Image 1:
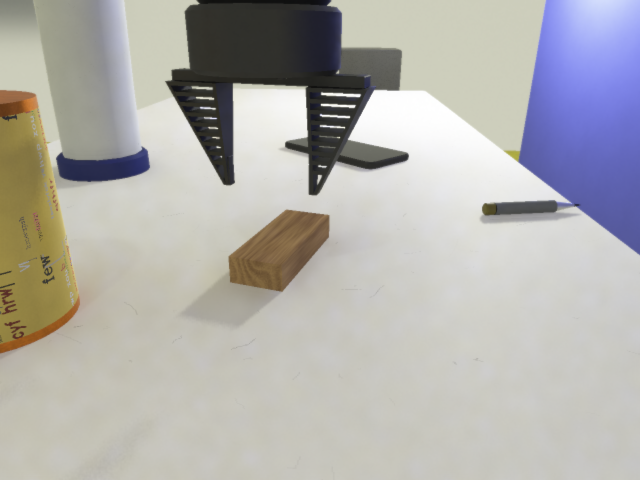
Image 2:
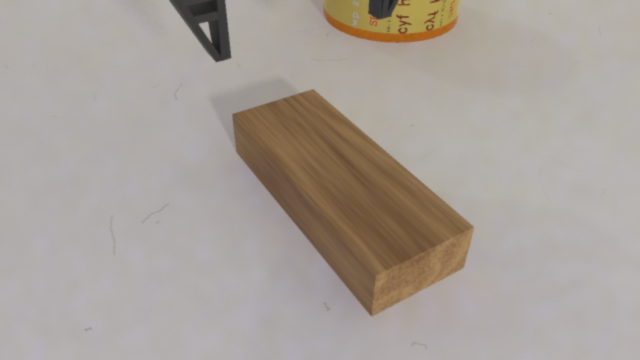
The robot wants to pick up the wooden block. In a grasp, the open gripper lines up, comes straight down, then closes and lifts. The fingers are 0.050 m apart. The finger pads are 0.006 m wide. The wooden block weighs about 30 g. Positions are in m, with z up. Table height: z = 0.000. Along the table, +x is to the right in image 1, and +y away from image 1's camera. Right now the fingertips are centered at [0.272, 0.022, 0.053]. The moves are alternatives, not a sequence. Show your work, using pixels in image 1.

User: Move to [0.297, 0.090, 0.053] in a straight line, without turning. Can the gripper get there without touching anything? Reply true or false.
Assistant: Path of the gripper's tip: [270, 188] to [314, 160]
Height above the table: 0.053 m to 0.053 m
Nothing is in the way.
Answer: true

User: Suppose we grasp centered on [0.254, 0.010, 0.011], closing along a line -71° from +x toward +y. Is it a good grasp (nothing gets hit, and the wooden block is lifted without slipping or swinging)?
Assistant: Open fingertips: [233, 246] and [249, 281]
Their height above the table: 0.011 m
Way in: clear.
The fingers overlap it by 0.006 m from their tips.
They meet a corner or a slope.
That's too steep for friction to hold.
Answer: No.

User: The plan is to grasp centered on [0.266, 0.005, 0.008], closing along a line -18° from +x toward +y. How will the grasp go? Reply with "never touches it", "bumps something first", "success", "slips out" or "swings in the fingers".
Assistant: Open fingertips: [222, 265] and [299, 277]
Their height above the table: 0.008 m
Way in: clear.
The fingers overlap it by 0.009 m from their tips.
Width at the pads: 0.033 m
Once gripped, the pads press on it head-on.
Weight: about 30 g
Center of mass: [284, 245], 0.038 m horizontally from the middle of where it's gripped
The pads can hold that.
Answer: success

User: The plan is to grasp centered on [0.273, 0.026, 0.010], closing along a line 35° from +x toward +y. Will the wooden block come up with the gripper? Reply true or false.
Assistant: Open fingertips: [238, 262] and [307, 244]
Their height above the table: 0.010 m
Way in: a finger hits the wooden block at [310, 235].
Answer: false

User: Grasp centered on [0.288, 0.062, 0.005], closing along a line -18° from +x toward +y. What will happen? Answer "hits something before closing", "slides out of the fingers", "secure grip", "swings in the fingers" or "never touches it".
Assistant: Open fingertips: [269, 233] and [335, 243]
Their height above the table: 0.005 m
Way in: clear.
The fingers overlap it by 0.012 m from their tips.
Width at the pads: 0.033 m
Once gripped, the pads press on it head-on.
Weight: about 30 g
Center of mass: [284, 245], 0.024 m horizontally from the middle of where it's gripped
The pads can hold that.
Answer: secure grip

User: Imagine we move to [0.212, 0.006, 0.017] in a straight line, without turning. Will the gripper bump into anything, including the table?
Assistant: Path of the gripper's tip: [270, 188] to [168, 255]
Height above the table: 0.053 m to 0.017 m
Nothing is in the way.
Answer: No
